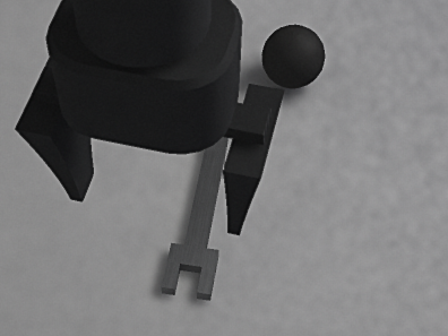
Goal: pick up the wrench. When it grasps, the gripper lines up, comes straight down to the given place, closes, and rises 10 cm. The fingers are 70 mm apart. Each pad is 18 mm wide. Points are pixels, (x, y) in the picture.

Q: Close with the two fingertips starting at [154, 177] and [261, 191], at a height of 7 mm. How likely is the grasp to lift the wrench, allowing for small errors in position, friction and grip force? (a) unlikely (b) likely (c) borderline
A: c
